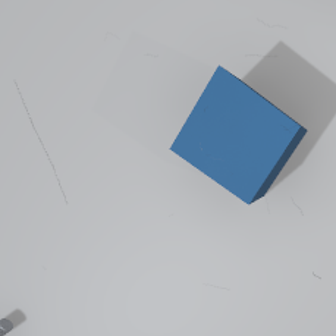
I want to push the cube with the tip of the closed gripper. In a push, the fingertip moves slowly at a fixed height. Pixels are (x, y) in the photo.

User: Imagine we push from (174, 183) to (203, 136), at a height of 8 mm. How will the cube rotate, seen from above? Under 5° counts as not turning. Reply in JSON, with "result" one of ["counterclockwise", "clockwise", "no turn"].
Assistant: {"result": "clockwise"}
